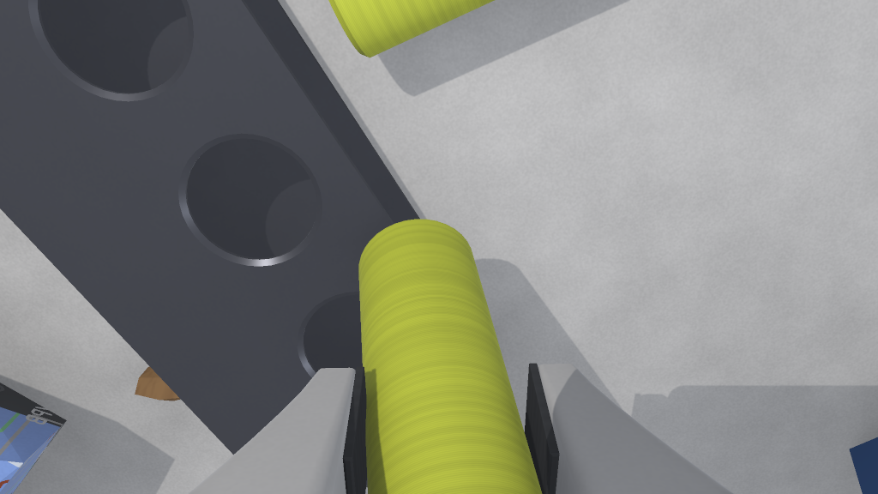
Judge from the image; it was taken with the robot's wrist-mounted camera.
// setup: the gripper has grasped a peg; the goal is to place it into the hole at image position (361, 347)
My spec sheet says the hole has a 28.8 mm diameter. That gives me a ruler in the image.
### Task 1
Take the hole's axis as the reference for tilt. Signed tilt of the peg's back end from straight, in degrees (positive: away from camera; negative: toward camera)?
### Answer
+8°

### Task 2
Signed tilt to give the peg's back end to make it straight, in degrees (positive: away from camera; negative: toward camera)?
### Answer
-8°

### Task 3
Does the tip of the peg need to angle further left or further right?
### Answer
Further right

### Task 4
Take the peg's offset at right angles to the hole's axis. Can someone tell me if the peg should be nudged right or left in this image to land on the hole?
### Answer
It should be nudged left.

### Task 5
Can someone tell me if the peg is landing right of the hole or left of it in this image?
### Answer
It's landing right of it.

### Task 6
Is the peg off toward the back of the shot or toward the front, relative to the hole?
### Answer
Toward the front

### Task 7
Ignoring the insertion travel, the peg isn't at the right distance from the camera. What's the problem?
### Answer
It's too close to the camera.
